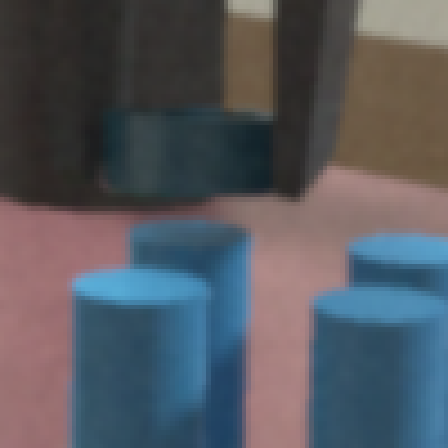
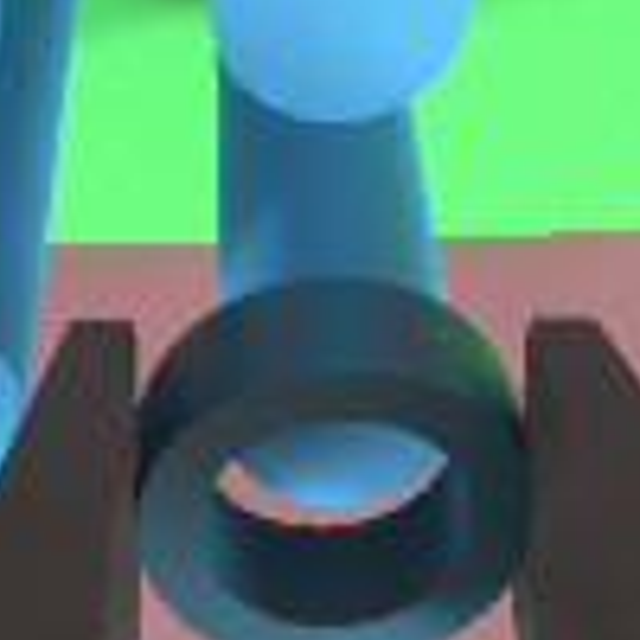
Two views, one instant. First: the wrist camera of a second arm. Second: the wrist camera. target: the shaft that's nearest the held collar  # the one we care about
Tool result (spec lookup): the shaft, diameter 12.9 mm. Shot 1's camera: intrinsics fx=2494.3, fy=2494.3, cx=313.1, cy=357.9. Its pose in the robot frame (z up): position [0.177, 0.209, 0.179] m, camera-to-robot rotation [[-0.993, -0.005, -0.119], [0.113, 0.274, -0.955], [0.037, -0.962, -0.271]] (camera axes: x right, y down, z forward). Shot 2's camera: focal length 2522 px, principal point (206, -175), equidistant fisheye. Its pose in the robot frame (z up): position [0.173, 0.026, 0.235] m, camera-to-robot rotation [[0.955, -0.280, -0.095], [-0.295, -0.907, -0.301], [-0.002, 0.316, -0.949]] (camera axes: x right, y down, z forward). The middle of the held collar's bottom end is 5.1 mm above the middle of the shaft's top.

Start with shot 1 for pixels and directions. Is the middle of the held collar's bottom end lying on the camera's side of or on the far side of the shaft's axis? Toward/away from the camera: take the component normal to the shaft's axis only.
camera's side
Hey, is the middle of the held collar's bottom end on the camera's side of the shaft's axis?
yes
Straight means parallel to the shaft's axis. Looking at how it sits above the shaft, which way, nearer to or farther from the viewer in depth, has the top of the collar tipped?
Away from the viewer
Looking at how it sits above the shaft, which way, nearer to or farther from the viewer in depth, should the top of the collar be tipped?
Toward the viewer
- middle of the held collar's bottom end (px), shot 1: (196, 189)
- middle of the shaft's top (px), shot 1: (190, 233)
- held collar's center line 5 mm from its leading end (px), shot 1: (197, 140)
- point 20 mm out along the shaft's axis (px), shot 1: (194, 40)
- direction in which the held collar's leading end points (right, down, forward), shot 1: [-0.03, 0.99, 0.15]
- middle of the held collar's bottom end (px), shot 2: (326, 428)
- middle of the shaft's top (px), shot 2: (339, 406)
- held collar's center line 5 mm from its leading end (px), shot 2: (333, 491)
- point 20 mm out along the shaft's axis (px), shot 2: (358, 632)
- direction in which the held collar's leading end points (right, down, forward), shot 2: [-0.03, -0.42, 0.91]
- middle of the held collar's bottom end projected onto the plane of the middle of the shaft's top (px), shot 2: (322, 376)
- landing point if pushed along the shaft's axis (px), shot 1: (194, 237)
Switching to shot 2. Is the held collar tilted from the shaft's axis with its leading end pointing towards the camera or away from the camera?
towards
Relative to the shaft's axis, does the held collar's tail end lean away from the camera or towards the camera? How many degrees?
7 degrees away
